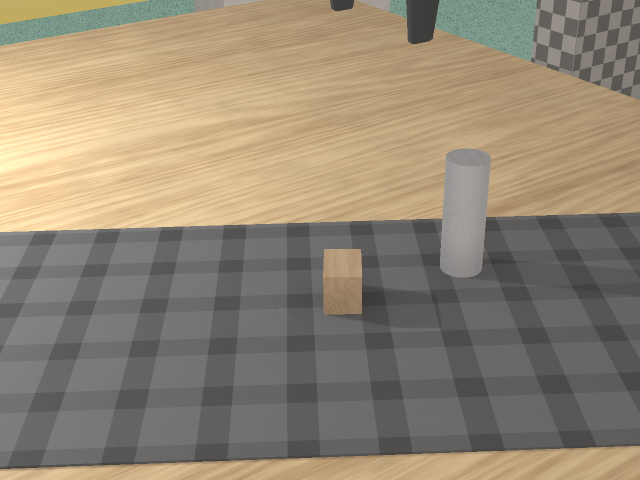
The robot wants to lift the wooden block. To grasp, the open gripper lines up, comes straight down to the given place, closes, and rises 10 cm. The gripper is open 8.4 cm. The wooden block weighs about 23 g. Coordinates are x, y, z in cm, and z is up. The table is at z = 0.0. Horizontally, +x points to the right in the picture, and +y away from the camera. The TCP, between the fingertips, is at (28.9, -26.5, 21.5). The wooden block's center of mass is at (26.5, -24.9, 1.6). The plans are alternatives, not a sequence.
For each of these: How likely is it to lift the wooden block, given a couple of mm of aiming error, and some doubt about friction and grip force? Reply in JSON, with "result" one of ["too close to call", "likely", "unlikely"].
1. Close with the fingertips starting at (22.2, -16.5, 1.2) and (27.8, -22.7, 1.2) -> {"result": "unlikely"}
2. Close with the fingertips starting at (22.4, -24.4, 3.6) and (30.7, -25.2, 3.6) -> {"result": "unlikely"}
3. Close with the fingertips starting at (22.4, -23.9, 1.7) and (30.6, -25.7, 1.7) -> {"result": "likely"}
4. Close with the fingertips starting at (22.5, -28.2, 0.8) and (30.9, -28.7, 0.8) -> {"result": "unlikely"}
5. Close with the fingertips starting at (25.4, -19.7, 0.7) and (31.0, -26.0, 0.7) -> {"result": "unlikely"}
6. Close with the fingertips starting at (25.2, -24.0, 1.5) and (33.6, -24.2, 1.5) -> {"result": "too close to call"}
